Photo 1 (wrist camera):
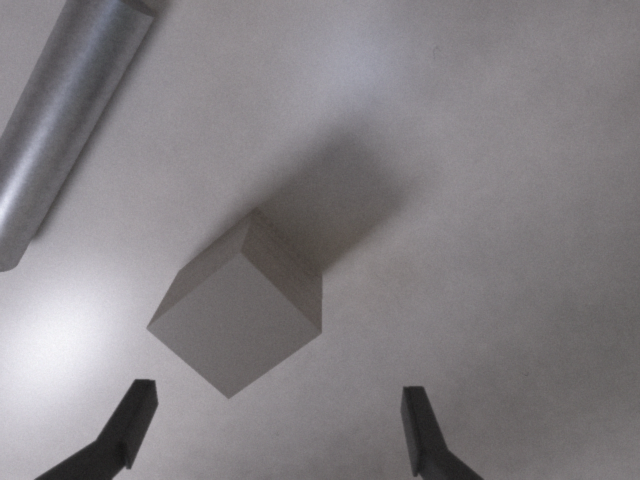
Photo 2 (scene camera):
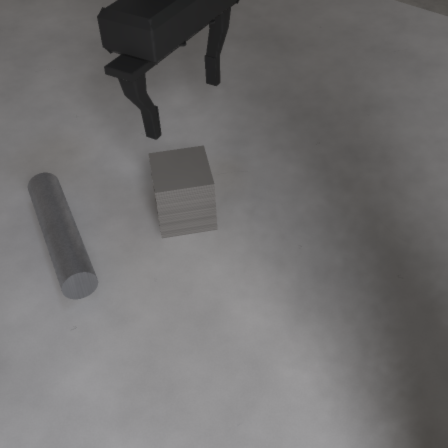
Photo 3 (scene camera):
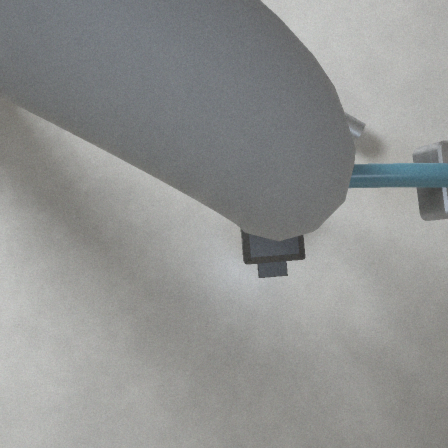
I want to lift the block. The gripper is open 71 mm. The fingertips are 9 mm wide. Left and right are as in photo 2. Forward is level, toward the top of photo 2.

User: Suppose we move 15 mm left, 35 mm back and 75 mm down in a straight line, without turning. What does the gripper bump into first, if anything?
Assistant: The block
